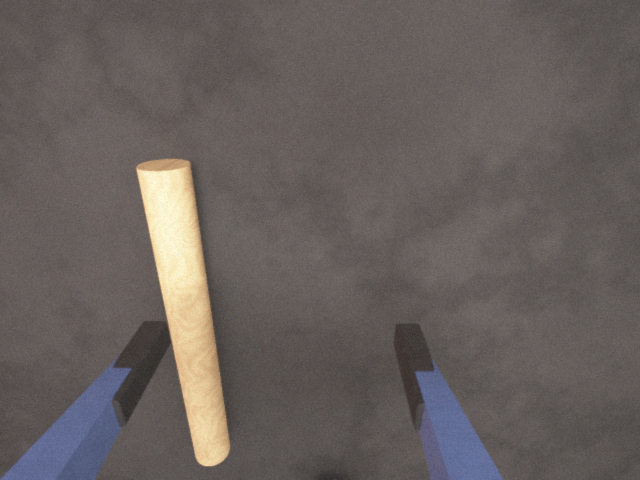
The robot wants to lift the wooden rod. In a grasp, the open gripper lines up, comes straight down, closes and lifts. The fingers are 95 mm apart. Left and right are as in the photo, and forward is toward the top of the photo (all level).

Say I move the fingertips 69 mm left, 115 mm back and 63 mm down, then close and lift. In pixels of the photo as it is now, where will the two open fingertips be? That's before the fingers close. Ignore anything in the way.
(134, 402) and (267, 403)

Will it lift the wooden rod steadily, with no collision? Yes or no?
Yes

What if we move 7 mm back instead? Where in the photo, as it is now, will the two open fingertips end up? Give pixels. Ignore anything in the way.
(172, 344) and (392, 346)

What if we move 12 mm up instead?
(157, 352) and (399, 355)

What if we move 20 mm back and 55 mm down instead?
(211, 297) and (375, 298)
